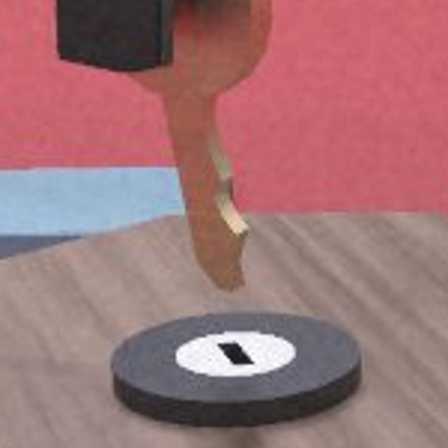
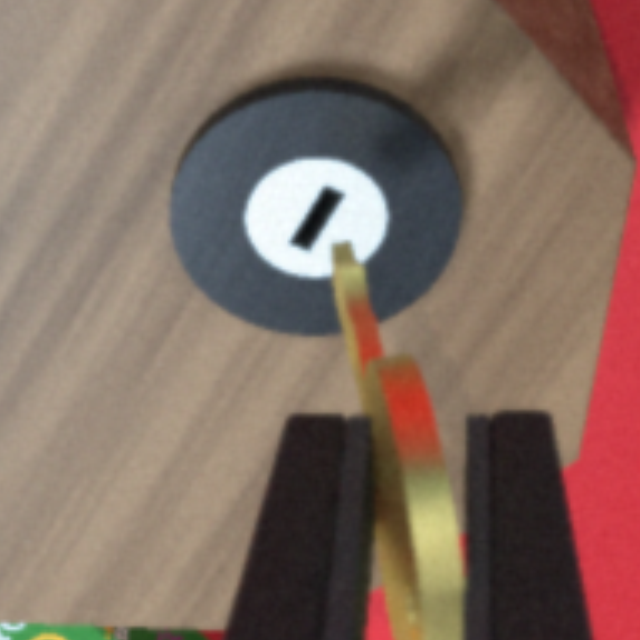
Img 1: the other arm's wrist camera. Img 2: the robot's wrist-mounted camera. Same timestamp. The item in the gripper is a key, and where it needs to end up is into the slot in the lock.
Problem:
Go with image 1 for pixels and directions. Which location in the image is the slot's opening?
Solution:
[235, 354]
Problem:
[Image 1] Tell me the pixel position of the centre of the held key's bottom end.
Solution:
[231, 287]
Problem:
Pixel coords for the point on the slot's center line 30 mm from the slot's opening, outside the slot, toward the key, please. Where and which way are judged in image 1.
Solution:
[222, 88]
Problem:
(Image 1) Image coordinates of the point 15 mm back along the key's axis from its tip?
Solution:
[204, 157]
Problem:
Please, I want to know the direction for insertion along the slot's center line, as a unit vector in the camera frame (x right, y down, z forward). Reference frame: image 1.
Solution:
[0.06, 0.95, 0.31]
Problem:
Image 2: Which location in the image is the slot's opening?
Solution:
[316, 218]
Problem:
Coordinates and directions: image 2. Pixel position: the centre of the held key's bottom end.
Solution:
[341, 250]
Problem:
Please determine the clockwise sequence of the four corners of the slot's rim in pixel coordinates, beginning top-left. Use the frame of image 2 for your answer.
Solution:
[324, 183], [346, 193], [309, 252], [287, 243]
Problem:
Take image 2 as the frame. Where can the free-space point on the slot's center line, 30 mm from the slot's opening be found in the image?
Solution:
[314, 425]
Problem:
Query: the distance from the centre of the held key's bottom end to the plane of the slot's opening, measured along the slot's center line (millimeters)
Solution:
8.9
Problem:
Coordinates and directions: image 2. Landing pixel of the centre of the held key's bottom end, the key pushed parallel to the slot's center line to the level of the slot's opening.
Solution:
[340, 197]
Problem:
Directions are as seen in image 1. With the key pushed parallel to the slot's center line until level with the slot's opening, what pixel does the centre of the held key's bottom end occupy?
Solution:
[235, 364]
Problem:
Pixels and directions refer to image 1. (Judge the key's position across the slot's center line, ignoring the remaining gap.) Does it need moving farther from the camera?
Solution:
Yes.
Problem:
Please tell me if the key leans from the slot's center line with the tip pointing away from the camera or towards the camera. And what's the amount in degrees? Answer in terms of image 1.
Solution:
3° away
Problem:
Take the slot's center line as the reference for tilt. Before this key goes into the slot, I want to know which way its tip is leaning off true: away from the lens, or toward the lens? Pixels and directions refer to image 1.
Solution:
Away from the lens
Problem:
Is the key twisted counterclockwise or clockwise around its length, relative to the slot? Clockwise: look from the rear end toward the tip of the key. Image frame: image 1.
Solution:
counterclockwise
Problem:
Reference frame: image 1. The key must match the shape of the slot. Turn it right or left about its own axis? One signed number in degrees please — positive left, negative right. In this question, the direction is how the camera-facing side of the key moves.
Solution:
31
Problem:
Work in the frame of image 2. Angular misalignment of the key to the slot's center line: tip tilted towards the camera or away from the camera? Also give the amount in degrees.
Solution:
3° towards
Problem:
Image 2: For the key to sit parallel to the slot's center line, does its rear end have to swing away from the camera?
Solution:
no
